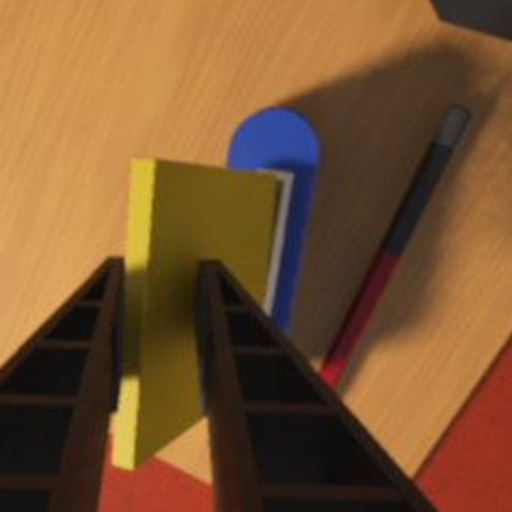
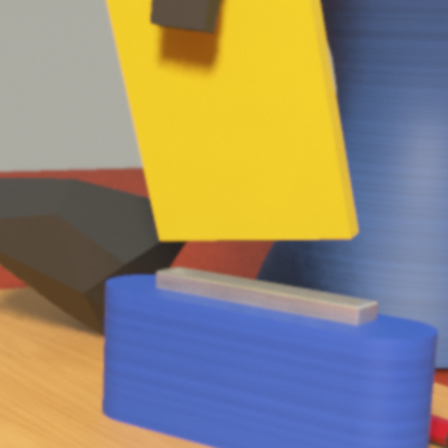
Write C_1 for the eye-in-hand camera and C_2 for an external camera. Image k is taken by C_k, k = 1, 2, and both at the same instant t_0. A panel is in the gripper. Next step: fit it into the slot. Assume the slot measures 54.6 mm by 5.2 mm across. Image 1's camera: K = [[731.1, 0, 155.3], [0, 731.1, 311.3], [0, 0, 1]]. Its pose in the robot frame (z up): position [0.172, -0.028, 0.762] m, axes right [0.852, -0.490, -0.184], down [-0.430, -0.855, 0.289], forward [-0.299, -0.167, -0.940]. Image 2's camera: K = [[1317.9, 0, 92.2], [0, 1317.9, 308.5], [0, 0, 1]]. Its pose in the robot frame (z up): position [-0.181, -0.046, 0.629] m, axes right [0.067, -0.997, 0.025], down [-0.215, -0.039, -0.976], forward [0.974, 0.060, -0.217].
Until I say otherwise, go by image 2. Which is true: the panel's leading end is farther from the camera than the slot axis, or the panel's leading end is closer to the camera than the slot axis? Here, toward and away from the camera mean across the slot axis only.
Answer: Farther
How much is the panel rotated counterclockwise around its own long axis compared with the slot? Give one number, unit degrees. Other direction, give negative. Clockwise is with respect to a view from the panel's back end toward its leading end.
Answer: 4
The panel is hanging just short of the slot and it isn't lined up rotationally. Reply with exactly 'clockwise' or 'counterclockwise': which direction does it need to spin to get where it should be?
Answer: clockwise
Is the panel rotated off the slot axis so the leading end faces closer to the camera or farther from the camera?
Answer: Farther
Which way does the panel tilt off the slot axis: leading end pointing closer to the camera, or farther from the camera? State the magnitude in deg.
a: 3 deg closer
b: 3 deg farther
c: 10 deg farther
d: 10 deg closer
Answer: c
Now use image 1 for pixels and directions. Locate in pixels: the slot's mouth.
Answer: (258, 277)
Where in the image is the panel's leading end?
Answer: (258, 278)
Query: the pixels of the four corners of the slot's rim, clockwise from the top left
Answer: (264, 177), (284, 180), (253, 370), (235, 367)
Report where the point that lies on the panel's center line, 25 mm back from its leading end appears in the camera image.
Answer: (226, 288)
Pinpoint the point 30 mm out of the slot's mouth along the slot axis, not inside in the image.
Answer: (252, 309)
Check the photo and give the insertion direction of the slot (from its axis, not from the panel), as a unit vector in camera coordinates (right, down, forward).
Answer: [0.18, -0.29, 0.94]
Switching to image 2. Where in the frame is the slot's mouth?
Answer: (261, 285)
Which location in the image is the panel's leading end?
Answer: (254, 237)
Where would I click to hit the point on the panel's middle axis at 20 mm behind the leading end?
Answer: (239, 159)
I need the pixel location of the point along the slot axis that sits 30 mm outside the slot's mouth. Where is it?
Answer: (268, 164)
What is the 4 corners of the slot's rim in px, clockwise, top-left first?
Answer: (167, 271), (179, 268), (365, 301), (354, 304)
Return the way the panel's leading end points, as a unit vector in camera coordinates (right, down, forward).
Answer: [0.23, 0.91, 0.34]
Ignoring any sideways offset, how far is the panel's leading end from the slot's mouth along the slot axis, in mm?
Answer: 11.8 mm
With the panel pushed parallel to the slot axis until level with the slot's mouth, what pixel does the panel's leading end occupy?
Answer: (252, 283)
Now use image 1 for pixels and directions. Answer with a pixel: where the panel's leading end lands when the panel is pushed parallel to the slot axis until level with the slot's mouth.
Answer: (260, 268)
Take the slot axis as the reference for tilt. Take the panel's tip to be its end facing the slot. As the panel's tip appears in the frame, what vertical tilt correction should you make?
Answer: Tip tilted up
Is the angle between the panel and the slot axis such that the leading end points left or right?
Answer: Right
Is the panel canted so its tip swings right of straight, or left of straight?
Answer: Right
